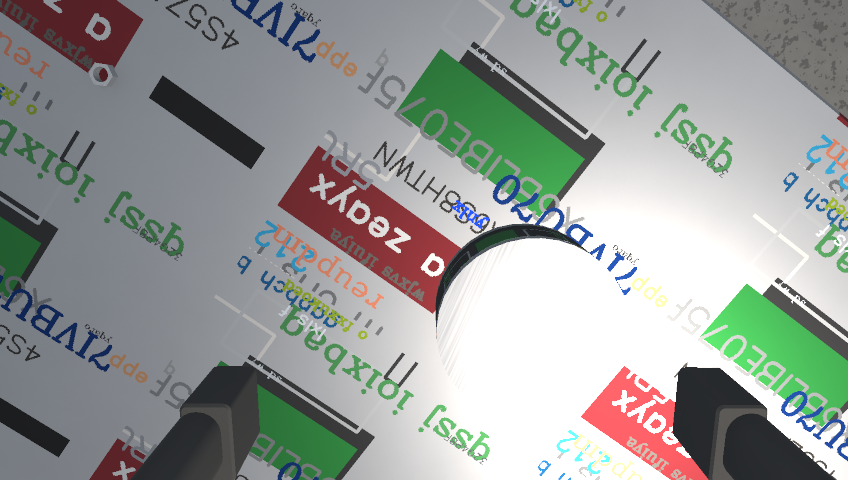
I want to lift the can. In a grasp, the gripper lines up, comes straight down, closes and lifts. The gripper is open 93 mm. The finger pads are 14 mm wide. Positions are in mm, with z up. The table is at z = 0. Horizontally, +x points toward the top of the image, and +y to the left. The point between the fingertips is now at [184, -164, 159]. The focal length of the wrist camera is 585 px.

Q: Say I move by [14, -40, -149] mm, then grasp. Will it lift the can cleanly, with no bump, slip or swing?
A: No
